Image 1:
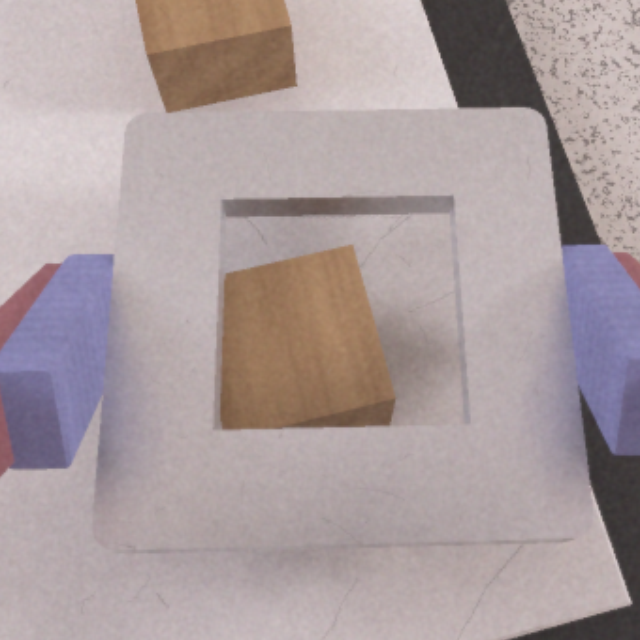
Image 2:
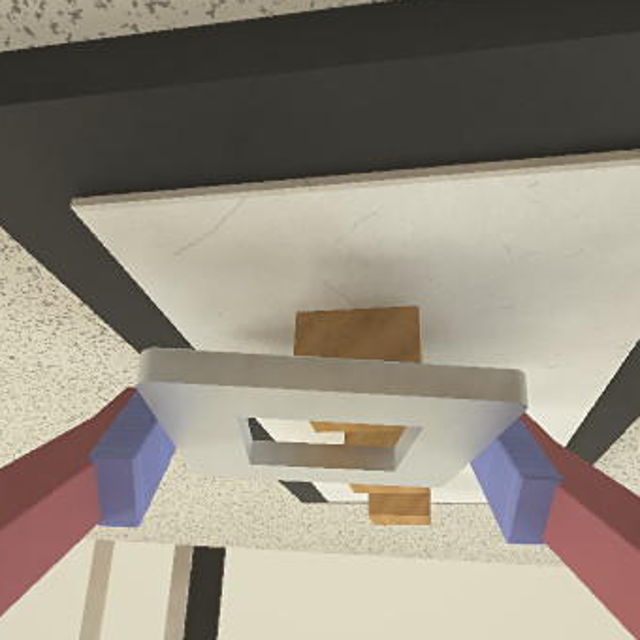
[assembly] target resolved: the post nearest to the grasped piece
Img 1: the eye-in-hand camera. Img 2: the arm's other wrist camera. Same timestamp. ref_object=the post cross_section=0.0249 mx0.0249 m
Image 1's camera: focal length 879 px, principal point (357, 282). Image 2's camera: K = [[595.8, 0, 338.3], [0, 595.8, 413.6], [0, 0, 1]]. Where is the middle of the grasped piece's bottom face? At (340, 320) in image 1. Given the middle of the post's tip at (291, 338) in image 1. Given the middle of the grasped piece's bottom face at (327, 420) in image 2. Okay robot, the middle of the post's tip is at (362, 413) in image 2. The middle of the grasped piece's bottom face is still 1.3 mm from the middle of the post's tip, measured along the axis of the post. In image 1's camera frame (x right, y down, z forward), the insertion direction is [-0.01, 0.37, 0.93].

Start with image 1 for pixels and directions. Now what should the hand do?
Roll the grasped piece 13° counterclockwise, as seen from its back end. Shift the grasped piece 7.3 mm left. Then push it straight on.
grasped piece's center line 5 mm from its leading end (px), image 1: (340, 308)
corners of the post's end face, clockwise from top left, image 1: (192, 281), (352, 244), (395, 398), (224, 441)
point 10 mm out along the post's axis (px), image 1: (287, 315)
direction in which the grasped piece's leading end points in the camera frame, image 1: [-0.01, 0.37, 0.93]
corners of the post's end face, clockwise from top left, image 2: (291, 393), (420, 389), (423, 430), (315, 432)
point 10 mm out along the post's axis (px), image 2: (361, 459)
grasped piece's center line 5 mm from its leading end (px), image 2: (326, 443)
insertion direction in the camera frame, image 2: [0.03, -0.94, 0.33]
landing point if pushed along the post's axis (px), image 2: (327, 414)
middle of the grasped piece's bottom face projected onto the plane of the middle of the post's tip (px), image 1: (340, 323)
